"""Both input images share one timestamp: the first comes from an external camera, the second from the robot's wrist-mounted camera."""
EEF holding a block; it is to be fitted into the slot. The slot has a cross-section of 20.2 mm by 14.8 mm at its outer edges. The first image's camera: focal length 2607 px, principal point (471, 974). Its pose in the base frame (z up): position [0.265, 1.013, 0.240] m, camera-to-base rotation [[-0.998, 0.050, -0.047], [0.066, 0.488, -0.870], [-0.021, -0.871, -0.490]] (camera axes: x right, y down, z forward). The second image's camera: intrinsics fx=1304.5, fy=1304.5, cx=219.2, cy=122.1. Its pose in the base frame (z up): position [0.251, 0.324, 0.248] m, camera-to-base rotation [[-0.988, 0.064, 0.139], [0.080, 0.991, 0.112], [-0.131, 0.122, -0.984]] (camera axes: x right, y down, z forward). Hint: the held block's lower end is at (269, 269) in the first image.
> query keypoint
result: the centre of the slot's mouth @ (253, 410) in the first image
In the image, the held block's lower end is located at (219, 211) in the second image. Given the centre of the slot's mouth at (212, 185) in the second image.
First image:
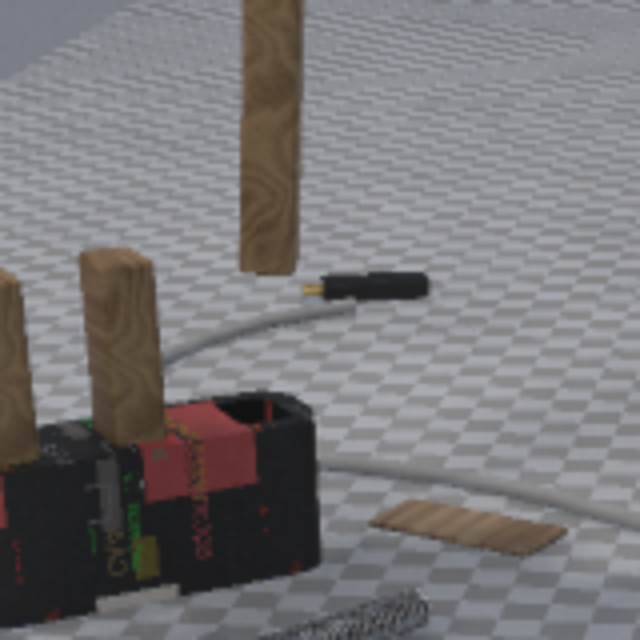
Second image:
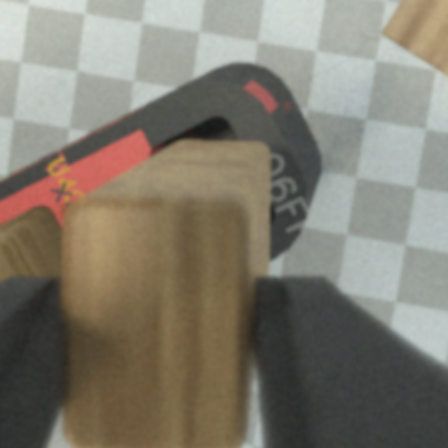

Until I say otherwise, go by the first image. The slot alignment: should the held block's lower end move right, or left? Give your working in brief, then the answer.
Tip at (269, 269), slot at (253, 410)
Gap along the axis ≈ 35.2 mm
Pushed straight in, it lands at (277, 407)
Its miss has a component of 23.9 px right
Scale that way ≈ 3.91 px/mm
Offset = 23.9 / 3.91 = 6.1 mm
Final answer: left

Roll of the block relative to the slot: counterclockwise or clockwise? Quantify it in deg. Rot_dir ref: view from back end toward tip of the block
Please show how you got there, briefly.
Across its tip, its midline runs from (244, 268) to (293, 270)
Matched to the slot, that would run from (246, 270) to (291, 268)
So it's rolled about 28° clockwise
Final answer: 28 degrees clockwise

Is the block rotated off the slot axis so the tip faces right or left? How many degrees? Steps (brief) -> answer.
Tip at (269, 269)
50 mm back along its center line: (273, 58)
If it were straight, that would be at (256, 60)
The difference has a component of 16.8 px right
At about 4.15 px/mm, that's 16.8 / 4.15 = 4.0 mm
Its back end leans asin(4.0 / 50) = 5° that way, so its tip points left
Final answer: 5 degrees left

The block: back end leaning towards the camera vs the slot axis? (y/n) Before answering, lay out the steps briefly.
If it were straight, the block would be seen about 76° from end-on
It's seen about 80° from end-on
Its back end leans 80 - 76 = 4° away from the camera, so its tip points towards the camera
Final answer: no

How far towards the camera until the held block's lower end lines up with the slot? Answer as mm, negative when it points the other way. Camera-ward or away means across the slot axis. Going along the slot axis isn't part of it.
2.1

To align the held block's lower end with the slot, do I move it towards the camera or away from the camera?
towards
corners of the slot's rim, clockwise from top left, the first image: (211, 404), (264, 396), (295, 416), (241, 425)
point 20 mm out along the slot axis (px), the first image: (248, 333)
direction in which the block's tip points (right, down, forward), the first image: [-0.05, 0.91, 0.41]
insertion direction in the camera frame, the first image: [0.02, 0.87, 0.49]
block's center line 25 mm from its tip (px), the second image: (206, 233)
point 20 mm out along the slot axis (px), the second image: (193, 208)
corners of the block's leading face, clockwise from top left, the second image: (174, 145), (264, 146), (263, 276), (173, 274)
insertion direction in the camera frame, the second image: [0.13, -0.12, 0.98]
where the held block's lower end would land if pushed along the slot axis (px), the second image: (247, 170)

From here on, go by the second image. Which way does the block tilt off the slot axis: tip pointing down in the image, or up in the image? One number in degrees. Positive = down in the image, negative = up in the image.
5

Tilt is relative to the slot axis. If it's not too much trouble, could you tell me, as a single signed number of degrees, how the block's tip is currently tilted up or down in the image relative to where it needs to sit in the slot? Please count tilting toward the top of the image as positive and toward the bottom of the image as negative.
-5°
